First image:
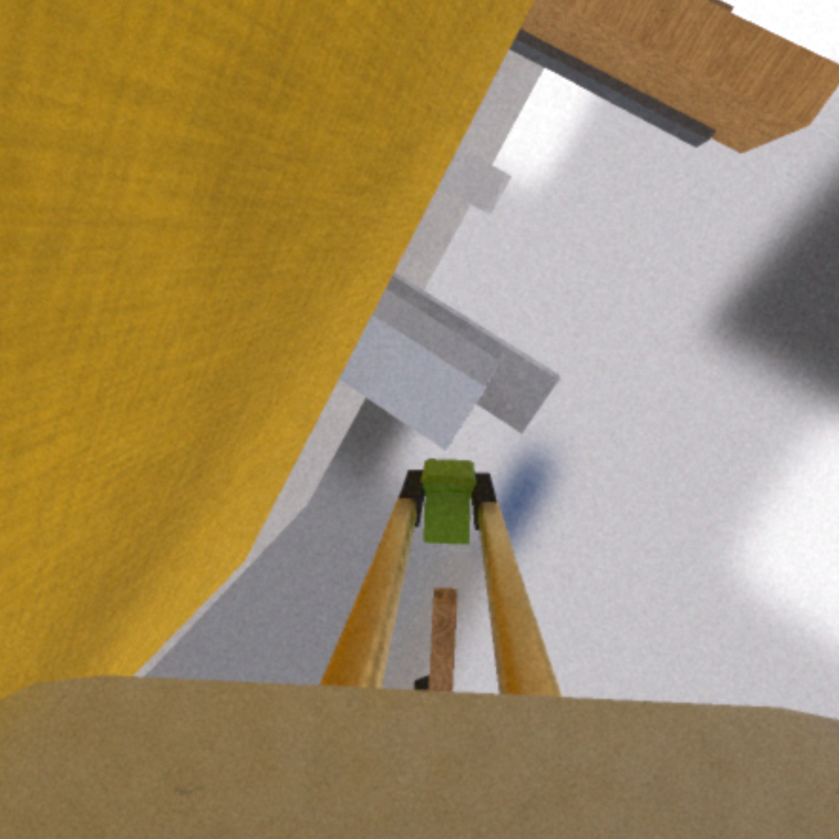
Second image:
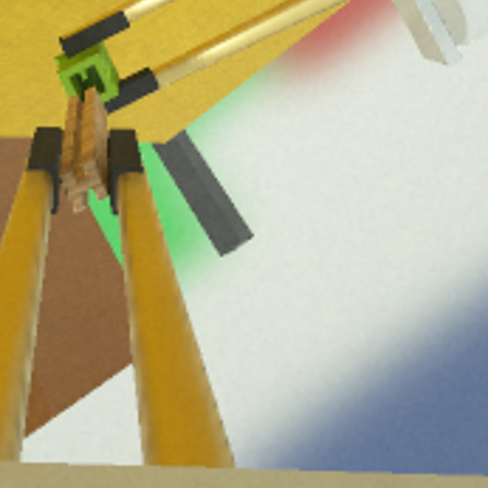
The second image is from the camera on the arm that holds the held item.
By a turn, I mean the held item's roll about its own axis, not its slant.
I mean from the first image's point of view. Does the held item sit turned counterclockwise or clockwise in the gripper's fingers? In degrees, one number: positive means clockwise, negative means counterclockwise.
+27

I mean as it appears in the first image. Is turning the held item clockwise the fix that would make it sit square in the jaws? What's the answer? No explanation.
no

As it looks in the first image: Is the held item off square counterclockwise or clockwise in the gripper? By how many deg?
clockwise, 27 degrees

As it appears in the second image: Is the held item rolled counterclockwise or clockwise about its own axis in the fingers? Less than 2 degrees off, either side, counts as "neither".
counterclockwise
